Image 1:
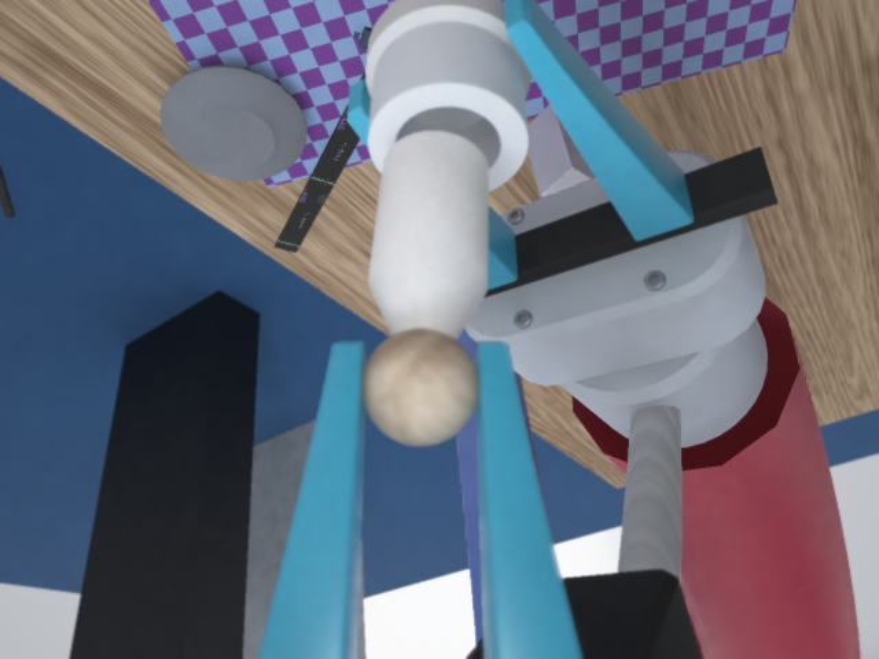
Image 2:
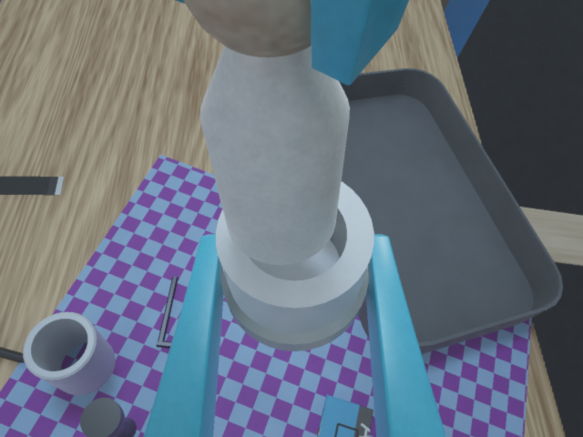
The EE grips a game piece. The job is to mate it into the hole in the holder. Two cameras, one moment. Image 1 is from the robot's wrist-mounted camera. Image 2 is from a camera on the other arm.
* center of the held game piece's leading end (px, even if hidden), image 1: [436, 170]
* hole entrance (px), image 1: [448, 147]
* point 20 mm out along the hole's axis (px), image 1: [447, 240]
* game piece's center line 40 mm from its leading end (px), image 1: [421, 375]
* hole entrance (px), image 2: [294, 231]
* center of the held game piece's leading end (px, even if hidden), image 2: [281, 218]
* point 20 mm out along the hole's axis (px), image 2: [294, 162]
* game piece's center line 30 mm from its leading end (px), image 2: [272, 69]
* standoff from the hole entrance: 4 mm
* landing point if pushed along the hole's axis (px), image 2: [282, 230]
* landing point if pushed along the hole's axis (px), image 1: [436, 151]

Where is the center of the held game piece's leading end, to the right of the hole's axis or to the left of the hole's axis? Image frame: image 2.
left

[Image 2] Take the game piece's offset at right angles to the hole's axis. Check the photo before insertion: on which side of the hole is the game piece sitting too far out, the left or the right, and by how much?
The left, 2 mm

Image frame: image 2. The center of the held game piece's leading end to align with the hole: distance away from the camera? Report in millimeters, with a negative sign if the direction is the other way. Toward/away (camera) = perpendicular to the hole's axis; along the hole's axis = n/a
0

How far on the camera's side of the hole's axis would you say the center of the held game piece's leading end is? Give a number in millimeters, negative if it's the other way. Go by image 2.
0

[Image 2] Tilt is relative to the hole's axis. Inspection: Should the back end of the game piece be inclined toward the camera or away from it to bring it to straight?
The back end should be inclined 3.2° toward the camera.

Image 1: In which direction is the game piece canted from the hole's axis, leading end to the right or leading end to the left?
right

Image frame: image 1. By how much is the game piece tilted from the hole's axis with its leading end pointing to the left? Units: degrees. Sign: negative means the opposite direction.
-2.1
